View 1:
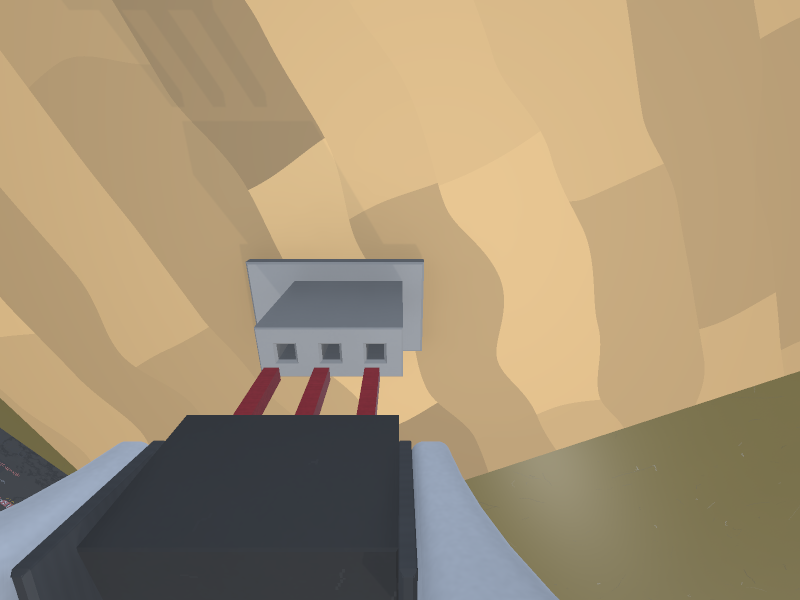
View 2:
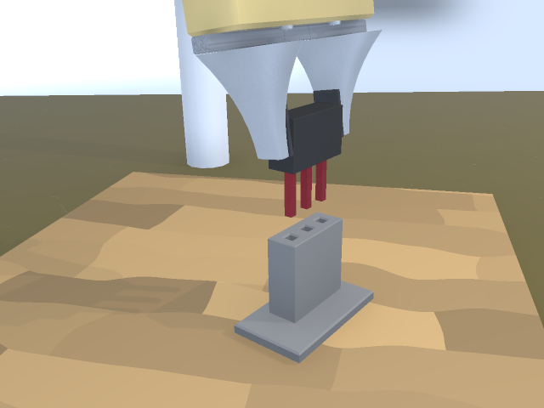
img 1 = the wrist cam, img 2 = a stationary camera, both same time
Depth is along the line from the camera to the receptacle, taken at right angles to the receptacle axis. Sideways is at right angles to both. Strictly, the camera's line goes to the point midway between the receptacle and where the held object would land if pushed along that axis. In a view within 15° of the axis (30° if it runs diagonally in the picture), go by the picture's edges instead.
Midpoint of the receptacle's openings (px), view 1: x=330, y=353
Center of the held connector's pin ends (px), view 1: x=322, y=373
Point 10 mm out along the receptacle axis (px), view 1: x=322, y=374
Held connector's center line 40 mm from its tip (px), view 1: x=260, y=544
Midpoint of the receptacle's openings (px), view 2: x=306, y=227
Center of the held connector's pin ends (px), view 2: x=306, y=207
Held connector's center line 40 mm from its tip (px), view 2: x=306, y=120
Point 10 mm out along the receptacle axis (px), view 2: x=306, y=207
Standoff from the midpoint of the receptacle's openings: 10.2 mm
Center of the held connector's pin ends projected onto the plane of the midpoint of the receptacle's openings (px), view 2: x=305, y=227
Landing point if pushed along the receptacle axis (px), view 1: x=330, y=352
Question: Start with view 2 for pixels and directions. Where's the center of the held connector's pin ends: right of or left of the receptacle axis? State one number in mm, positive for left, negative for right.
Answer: 0.3
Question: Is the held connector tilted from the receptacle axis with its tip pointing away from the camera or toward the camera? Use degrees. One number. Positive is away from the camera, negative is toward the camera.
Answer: 0.2
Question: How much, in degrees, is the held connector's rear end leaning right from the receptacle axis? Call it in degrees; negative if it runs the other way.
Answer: 0.3
